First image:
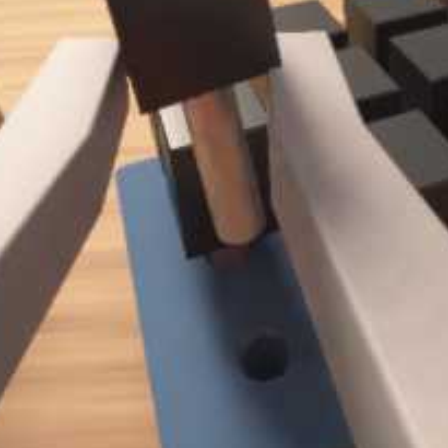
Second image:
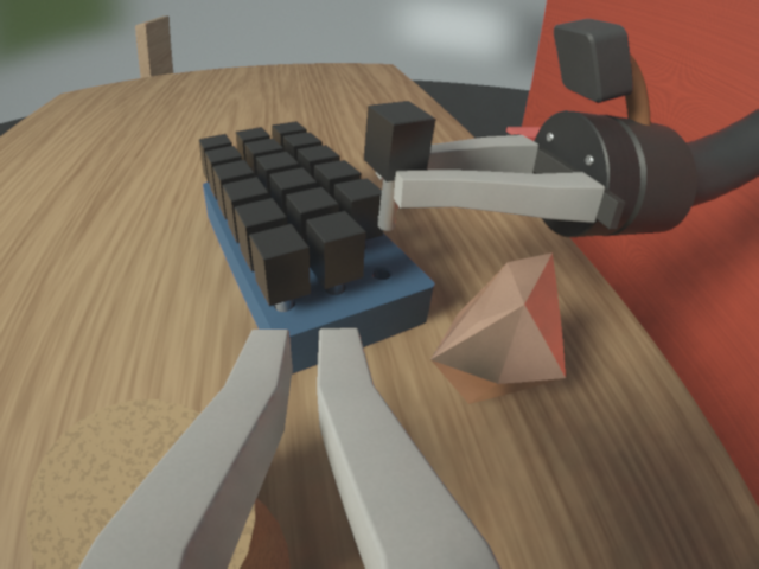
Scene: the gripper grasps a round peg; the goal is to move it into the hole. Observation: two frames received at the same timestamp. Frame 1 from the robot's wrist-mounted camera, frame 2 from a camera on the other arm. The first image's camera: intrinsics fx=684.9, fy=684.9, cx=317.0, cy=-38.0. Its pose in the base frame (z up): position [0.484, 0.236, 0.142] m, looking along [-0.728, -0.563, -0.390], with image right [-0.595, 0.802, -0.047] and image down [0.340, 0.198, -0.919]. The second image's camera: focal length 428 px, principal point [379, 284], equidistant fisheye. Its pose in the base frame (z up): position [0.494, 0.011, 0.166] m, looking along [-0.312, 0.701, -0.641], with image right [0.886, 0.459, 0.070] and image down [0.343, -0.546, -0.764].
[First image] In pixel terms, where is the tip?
[240, 224]

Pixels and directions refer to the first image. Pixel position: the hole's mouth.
[265, 354]

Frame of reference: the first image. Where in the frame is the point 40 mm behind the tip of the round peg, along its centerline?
[187, 13]

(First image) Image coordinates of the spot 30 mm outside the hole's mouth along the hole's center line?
[251, 228]

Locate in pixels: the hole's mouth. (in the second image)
[381, 273]

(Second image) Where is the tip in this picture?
[386, 225]

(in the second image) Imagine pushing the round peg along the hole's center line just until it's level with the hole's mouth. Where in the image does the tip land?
[382, 275]

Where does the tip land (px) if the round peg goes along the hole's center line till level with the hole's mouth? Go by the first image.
[255, 353]

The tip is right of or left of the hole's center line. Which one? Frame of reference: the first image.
left

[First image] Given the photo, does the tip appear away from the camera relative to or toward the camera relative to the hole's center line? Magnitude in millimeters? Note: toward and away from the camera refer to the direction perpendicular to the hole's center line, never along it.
away, 0.4 mm

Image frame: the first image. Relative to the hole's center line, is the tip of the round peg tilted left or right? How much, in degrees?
right, 6°
